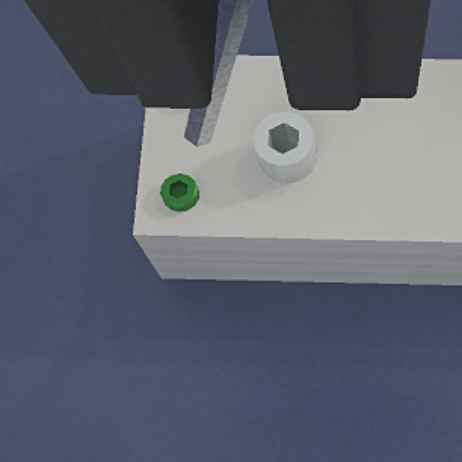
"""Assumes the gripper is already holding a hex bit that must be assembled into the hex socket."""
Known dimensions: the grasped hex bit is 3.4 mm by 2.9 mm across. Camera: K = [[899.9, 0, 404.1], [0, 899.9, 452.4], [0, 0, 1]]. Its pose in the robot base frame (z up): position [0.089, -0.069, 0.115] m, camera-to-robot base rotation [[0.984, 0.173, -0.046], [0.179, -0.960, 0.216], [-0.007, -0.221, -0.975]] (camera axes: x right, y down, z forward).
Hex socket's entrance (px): (283, 138)
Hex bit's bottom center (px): (197, 133)
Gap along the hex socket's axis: 8 mm
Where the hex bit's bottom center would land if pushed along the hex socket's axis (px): (212, 171)
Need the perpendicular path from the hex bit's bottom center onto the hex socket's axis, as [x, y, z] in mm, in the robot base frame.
[7.4, 5.8, 0.0]
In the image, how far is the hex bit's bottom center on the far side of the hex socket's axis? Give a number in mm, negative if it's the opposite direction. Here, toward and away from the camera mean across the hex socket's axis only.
-2
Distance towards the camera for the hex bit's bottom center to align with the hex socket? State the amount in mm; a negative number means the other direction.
-2
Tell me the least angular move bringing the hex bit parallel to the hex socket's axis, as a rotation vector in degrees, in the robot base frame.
[1, -21, 0]
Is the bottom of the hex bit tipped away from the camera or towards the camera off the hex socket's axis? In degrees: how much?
Away, 9°
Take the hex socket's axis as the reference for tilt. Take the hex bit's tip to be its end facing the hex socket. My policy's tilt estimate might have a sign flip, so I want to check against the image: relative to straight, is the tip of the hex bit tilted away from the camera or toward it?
The tip is tilted away from the camera.
